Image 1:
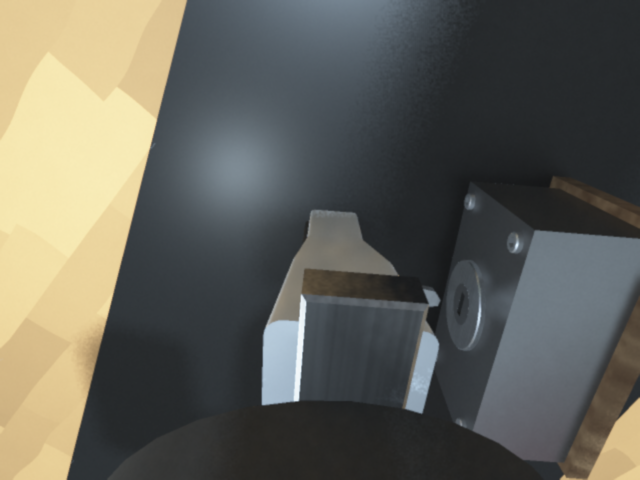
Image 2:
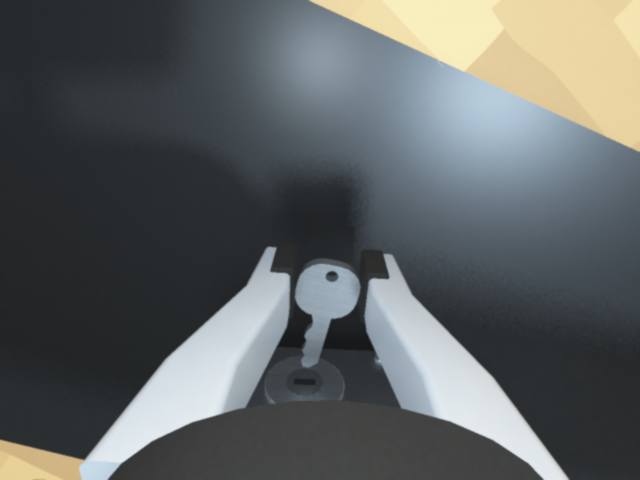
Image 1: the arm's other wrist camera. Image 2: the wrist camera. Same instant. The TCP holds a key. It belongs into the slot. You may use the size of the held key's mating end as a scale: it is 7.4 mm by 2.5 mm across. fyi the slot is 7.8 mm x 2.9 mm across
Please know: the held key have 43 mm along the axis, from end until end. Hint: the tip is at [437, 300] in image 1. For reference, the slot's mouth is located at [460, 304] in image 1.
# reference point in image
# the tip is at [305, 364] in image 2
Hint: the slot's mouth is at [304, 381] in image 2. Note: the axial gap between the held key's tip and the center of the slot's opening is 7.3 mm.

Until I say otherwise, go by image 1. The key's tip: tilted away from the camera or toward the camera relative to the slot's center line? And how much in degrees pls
away, 7°
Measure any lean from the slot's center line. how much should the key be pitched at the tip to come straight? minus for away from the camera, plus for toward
+7°
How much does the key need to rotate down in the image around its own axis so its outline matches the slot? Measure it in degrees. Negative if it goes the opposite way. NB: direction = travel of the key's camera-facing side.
-2
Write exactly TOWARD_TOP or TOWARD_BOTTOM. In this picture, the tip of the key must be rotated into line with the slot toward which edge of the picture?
TOWARD_TOP
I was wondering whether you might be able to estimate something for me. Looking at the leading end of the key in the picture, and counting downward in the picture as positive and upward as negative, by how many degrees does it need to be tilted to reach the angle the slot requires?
-7°
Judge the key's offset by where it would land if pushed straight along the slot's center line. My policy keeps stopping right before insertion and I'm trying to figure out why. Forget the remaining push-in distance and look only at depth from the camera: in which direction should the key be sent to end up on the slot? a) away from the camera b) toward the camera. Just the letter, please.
b
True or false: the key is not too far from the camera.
False
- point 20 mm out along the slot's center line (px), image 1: [399, 299]
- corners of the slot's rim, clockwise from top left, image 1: [462, 291], [465, 295], [459, 316], [457, 311]
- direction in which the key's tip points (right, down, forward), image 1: [0.97, 0.22, 0.12]
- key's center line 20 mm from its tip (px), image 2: [318, 320]
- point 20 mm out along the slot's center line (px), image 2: [307, 337]
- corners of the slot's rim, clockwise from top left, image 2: [294, 378], [315, 379], [315, 385], [293, 384]
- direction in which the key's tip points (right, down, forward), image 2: [-0.23, 0.87, 0.44]
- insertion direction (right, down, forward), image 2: [-0.06, 0.91, 0.41]
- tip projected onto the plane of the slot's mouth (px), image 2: [304, 380]
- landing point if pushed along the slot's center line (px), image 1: [460, 302]
